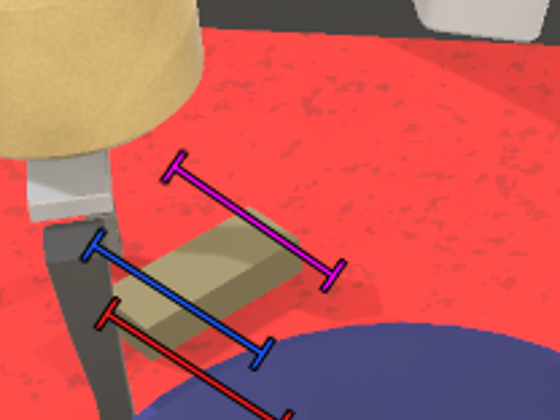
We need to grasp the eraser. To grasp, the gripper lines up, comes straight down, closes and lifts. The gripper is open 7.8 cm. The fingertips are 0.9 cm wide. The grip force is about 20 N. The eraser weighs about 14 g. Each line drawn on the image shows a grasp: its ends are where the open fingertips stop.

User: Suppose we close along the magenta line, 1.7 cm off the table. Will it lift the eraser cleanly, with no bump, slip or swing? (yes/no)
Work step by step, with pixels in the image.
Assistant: Open fingertips: (174, 166) and (333, 275)
Way in: clear.
Between the pads: nothing. They close 0.4 cm short of it.
Answer: no
